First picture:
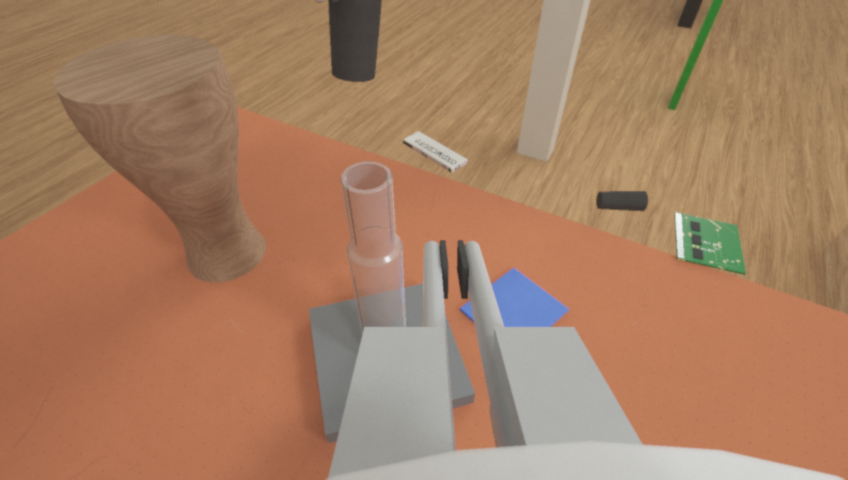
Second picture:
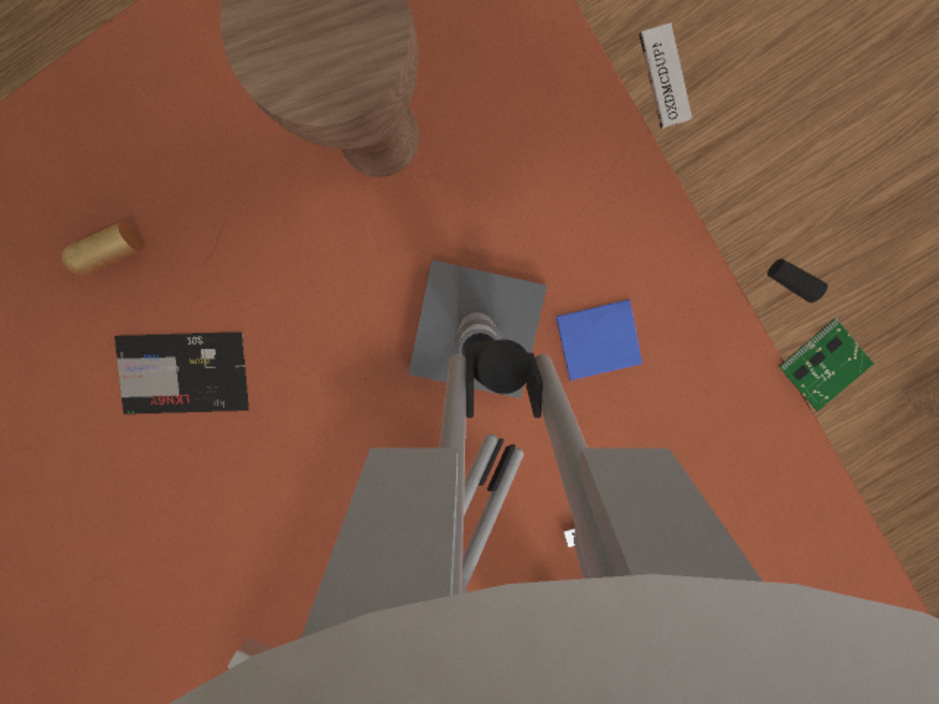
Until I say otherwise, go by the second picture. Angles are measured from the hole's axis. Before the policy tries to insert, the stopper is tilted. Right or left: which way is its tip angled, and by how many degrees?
Left, 9.9 degrees

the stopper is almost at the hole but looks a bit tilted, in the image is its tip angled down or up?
its tip is angled down.

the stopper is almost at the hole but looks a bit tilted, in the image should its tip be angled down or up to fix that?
its tip should be angled up.

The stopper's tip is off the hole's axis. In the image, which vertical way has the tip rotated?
Down

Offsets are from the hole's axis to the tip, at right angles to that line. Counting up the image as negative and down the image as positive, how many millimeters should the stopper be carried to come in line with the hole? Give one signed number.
+1.3 mm
